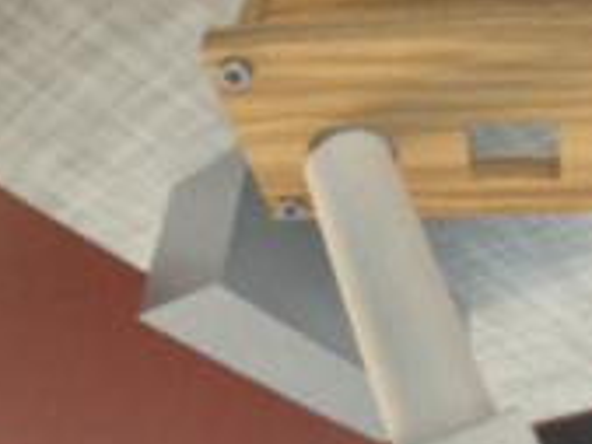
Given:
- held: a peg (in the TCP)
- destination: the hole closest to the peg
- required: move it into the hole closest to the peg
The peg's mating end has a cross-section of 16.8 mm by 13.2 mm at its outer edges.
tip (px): [348, 163]
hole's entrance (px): [354, 156]
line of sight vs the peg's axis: 48 degrees
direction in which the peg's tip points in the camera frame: [-0.34, -0.76, 0.56]
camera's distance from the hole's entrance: 17.1 cm
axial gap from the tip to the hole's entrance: 4.9 mm
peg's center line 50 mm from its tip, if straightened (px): [313, 408]
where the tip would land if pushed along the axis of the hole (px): [351, 144]

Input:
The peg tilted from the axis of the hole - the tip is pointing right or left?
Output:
left

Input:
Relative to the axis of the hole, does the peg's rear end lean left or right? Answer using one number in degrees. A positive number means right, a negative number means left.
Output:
21

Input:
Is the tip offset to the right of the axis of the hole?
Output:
no

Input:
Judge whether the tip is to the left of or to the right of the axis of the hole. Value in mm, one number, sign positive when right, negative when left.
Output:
-1.1

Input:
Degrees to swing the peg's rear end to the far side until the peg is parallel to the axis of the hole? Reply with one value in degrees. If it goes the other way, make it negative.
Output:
8

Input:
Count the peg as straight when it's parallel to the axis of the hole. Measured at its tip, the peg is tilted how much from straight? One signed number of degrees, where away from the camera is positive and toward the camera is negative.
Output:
+8°
